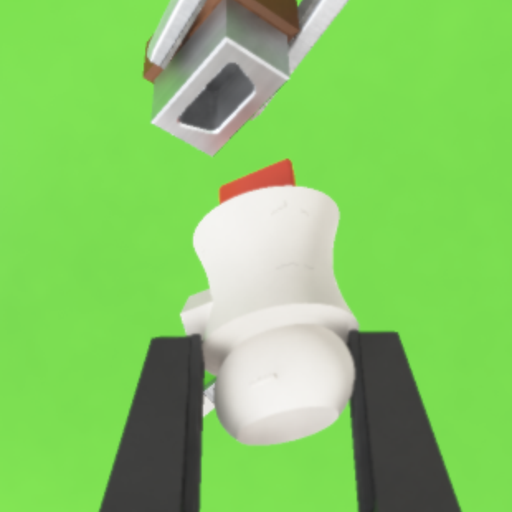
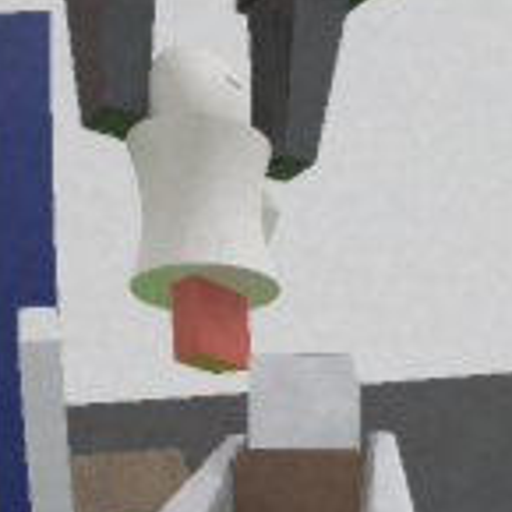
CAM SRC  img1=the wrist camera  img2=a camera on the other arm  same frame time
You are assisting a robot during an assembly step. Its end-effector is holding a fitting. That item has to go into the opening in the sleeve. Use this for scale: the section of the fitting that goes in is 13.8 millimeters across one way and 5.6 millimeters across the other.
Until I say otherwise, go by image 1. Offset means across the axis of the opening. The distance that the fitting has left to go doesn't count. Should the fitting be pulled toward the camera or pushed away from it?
pulled
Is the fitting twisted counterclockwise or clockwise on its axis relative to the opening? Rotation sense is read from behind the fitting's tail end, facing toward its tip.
Clockwise
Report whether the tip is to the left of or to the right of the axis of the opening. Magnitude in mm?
Right, 7 mm
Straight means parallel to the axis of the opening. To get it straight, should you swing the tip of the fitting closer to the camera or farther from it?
farther
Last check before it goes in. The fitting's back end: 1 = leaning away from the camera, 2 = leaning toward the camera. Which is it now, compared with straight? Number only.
1
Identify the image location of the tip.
(260, 181)
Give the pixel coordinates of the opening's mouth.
(218, 102)
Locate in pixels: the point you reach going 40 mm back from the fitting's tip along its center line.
(283, 389)
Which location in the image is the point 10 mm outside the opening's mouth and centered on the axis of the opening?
(218, 144)
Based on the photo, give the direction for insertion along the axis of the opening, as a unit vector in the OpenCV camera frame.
[-0.04, -0.75, 0.66]
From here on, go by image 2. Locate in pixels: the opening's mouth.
(308, 371)
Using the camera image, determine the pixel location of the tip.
(210, 364)
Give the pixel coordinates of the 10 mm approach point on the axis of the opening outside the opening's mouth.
(308, 296)
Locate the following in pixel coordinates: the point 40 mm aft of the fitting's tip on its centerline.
(197, 102)
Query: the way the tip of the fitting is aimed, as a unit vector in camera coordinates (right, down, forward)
[0.11, 0.95, -0.29]
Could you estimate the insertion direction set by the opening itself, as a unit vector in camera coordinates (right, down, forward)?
[0.02, 0.96, -0.27]
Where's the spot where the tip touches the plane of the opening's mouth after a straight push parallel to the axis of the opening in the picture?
(210, 384)
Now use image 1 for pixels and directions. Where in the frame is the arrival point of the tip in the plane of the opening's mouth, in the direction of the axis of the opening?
(260, 170)
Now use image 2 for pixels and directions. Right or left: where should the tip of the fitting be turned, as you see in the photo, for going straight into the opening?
left
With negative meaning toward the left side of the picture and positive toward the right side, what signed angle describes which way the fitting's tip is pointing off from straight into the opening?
+5°
